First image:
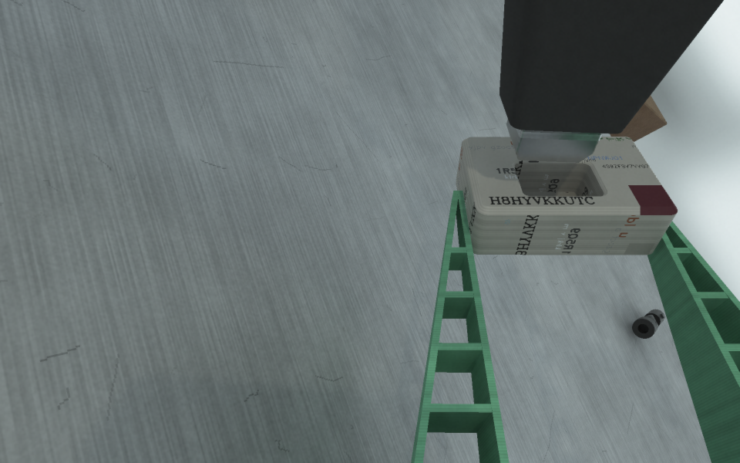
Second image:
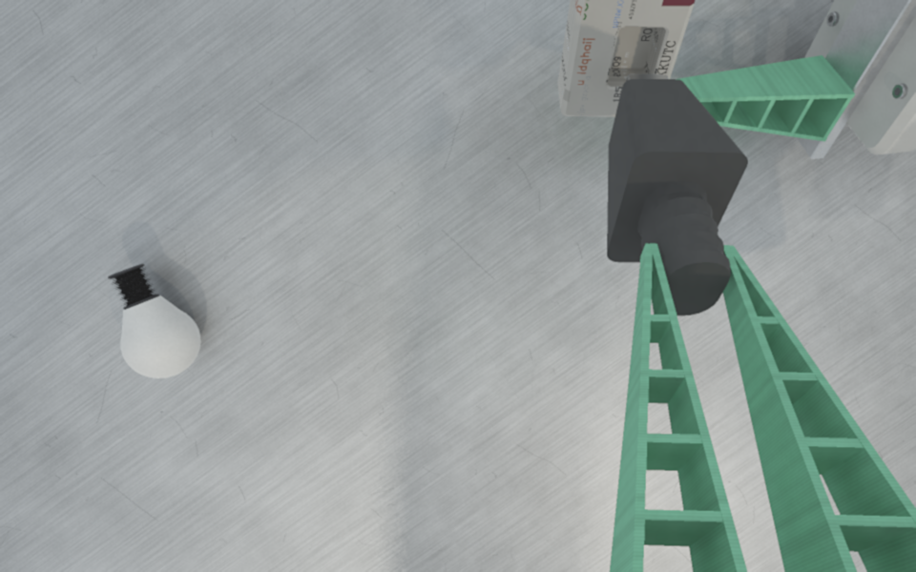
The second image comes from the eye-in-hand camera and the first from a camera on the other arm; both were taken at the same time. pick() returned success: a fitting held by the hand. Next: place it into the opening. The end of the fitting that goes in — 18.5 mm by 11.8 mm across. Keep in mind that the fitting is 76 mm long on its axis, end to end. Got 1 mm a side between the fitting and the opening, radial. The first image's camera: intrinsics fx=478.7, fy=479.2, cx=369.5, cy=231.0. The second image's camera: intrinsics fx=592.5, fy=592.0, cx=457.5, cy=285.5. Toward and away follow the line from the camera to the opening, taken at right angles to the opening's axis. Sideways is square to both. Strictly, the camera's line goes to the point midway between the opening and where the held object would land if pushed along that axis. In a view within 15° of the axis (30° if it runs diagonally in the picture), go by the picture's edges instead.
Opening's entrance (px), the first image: [558, 177]
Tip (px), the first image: [544, 149]
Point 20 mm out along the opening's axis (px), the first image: [581, 109]
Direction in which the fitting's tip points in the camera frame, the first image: [-0.04, 0.70, 0.71]
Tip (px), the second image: [638, 96]
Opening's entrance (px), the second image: [635, 59]
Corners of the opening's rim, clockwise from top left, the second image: [620, 27], [667, 28], [649, 88], [606, 87]
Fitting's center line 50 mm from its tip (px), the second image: [670, 211]
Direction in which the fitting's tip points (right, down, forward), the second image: [0.03, -0.78, 0.62]
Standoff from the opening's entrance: 9.5 mm
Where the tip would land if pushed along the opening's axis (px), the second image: [634, 77]
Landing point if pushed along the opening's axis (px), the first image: [535, 179]

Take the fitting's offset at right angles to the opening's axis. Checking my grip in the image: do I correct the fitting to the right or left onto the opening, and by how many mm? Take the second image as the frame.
Right, 1.7 mm

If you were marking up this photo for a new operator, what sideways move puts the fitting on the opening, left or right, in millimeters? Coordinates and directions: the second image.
Right, 1.7 mm

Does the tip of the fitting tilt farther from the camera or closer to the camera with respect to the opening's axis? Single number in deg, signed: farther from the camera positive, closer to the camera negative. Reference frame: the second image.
3

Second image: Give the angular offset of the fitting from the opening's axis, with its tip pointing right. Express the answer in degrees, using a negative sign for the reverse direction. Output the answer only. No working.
-1

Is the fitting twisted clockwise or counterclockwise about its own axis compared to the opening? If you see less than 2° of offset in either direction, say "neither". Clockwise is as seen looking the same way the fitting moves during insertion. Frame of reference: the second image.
neither

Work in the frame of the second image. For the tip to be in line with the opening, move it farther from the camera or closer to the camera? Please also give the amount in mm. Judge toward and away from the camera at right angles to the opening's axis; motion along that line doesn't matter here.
Closer, 6.1 mm

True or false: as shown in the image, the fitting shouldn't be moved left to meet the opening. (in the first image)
True

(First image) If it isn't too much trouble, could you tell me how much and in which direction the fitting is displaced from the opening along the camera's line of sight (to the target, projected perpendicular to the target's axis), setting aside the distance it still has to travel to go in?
3.5 mm toward the camera

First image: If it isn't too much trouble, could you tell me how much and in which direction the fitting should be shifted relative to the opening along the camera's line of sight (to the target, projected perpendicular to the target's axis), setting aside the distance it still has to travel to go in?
3.5 mm away from the camera
